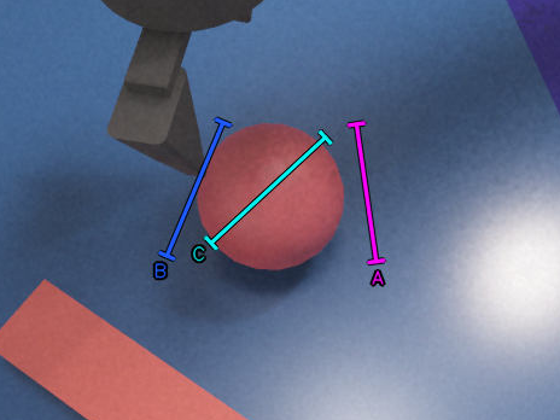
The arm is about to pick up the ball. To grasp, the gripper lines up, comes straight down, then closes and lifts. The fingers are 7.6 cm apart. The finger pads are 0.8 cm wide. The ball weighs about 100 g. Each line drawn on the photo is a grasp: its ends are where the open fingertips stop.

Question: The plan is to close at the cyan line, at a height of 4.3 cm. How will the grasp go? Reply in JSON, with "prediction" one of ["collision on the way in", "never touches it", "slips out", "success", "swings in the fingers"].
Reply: {"prediction": "success"}
